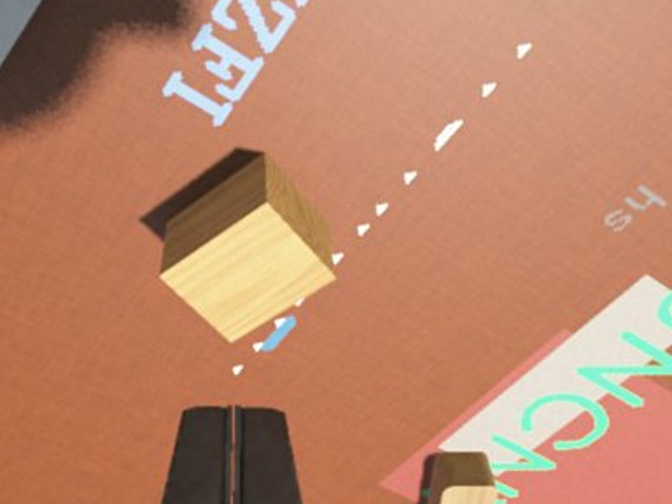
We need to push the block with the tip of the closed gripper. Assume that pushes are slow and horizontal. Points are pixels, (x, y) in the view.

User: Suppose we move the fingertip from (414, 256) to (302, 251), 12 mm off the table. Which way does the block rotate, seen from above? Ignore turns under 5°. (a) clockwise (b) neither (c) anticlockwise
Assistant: b
